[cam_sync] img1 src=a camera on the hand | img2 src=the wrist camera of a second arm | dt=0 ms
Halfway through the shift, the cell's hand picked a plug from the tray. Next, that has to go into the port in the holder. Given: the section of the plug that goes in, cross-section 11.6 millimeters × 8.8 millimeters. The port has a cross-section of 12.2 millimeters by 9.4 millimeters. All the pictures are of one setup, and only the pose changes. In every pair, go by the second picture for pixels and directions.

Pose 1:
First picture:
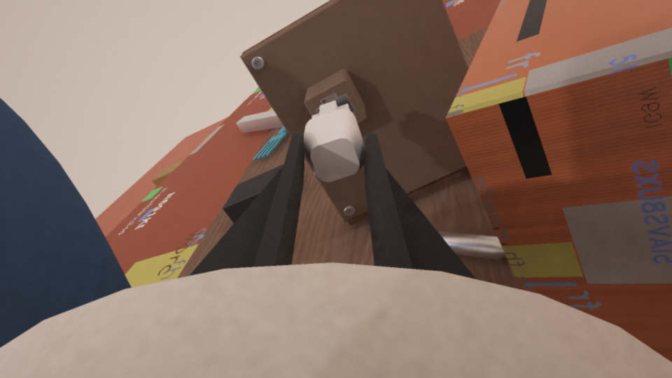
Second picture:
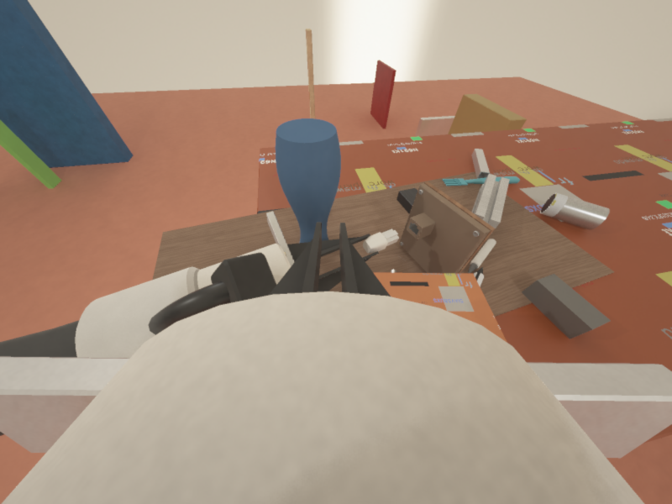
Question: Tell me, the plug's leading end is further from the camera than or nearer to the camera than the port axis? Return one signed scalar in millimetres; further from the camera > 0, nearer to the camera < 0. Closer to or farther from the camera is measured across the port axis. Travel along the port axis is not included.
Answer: -6.4
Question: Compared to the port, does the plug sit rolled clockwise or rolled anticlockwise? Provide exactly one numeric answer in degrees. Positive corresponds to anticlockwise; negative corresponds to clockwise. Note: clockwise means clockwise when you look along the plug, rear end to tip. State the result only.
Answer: -10
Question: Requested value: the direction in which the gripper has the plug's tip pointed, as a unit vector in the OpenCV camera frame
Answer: [0.87, -0.35, 0.34]

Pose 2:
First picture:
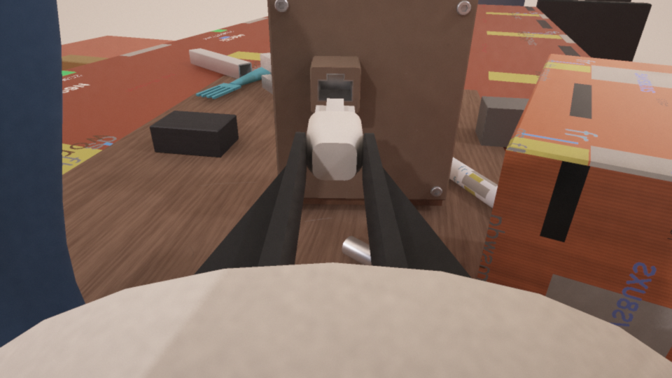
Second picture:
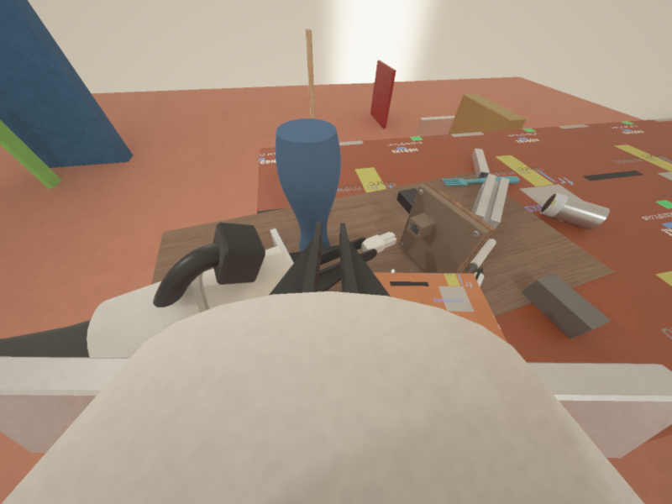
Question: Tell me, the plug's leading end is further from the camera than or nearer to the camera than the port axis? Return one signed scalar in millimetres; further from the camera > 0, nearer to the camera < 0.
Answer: 0.0
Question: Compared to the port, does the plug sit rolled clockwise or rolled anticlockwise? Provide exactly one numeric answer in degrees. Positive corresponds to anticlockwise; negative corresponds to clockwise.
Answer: 0
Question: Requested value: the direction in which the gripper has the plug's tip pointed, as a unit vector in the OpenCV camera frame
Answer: [0.89, -0.35, 0.31]
